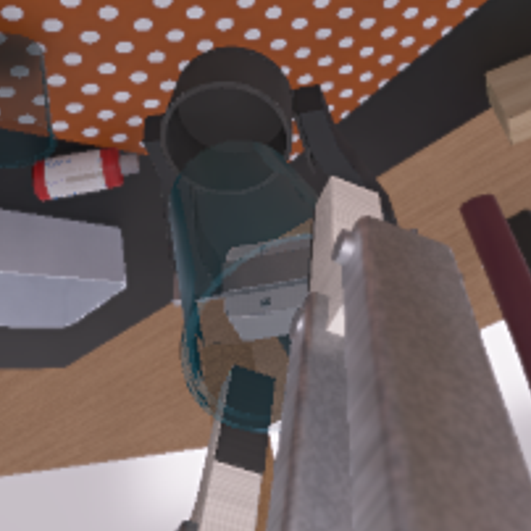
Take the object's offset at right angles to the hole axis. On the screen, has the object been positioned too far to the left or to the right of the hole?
It has been positioned too far to the right.
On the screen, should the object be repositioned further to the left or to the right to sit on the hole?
It should be repositioned further to the left.
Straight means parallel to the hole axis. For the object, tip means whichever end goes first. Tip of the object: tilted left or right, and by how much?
Left by 15°
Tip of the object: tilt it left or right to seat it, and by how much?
Right by 15°
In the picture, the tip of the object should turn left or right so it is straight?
right
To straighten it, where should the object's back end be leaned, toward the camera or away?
It should be leaned away from the camera.
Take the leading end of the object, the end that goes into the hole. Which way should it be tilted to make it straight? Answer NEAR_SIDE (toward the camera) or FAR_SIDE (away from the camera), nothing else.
NEAR_SIDE
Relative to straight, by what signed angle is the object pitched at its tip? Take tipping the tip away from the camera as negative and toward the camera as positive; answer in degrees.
-12°
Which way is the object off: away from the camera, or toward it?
toward
